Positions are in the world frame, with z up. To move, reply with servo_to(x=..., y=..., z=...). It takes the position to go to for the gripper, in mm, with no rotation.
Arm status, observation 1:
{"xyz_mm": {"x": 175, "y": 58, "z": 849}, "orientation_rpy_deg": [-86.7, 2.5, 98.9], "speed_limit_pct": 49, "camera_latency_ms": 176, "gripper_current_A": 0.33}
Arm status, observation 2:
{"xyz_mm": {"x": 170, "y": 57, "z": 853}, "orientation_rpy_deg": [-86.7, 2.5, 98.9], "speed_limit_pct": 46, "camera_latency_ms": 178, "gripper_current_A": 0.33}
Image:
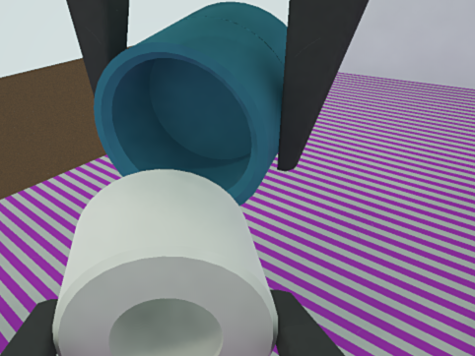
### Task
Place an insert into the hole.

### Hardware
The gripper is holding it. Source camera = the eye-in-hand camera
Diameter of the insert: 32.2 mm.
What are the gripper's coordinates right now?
{"x": 170, "y": 57, "z": 853}
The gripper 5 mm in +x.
servo_to(x=175, y=57, z=853)
